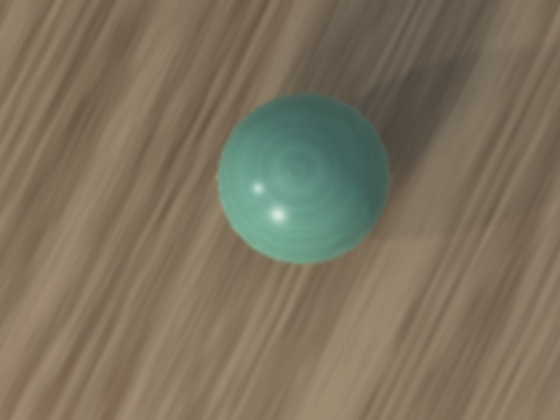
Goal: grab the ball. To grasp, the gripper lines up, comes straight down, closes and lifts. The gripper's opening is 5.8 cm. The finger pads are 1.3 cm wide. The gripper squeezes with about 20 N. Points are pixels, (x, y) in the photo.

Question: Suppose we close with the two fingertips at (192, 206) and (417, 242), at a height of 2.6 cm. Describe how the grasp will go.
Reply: It's held firmly, and lifts cleanly.
